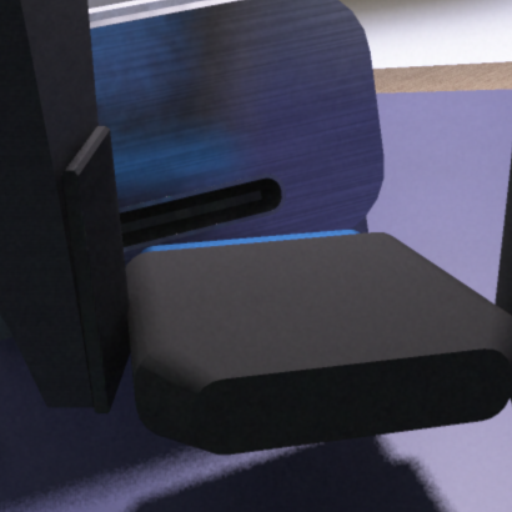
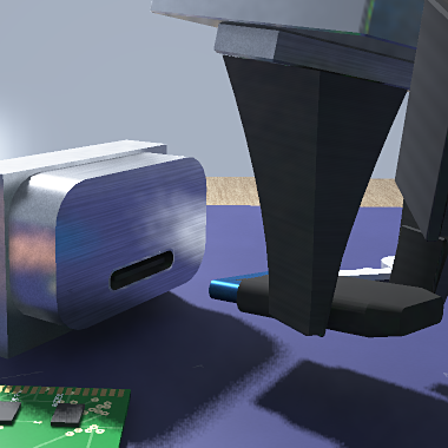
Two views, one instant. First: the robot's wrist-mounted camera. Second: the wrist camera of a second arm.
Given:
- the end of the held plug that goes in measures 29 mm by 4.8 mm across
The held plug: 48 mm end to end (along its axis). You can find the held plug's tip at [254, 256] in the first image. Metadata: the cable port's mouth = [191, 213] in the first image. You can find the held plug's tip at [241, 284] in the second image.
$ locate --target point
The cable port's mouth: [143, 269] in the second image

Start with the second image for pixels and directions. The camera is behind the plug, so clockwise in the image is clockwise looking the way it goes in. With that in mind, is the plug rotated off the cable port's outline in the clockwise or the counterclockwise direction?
It's rotated off in the clockwise direction.
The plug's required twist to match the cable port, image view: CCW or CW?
CCW
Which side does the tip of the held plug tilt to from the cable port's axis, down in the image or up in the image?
Down
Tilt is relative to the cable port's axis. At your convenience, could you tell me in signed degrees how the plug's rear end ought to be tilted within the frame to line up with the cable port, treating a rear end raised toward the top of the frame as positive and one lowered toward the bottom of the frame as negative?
-2°
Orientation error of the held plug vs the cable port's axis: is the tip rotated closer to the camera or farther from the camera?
Farther
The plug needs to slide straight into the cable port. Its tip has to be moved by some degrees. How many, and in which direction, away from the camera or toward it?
6 degrees, toward the camera.
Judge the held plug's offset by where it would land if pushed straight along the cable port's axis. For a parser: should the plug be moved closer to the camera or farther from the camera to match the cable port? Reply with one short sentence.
It should be moved closer to the camera.
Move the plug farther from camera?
No
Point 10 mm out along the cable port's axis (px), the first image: [205, 228]
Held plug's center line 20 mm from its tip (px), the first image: [285, 299]
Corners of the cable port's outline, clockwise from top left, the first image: [94, 219], [277, 174], [283, 207], [103, 252]
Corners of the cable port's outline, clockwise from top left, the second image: [110, 272], [172, 248], [172, 266], [110, 292]
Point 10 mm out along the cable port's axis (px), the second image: [172, 275]
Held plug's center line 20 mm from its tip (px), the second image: [309, 295]
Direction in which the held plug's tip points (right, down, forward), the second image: [-0.76, -0.04, 0.65]
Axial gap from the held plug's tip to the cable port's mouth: 30.5 mm
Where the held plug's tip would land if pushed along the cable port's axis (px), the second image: [147, 263]
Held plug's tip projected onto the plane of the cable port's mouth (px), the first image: [203, 203]
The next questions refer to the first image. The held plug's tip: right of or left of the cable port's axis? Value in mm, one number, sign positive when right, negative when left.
2.0
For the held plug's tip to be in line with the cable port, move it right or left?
Left
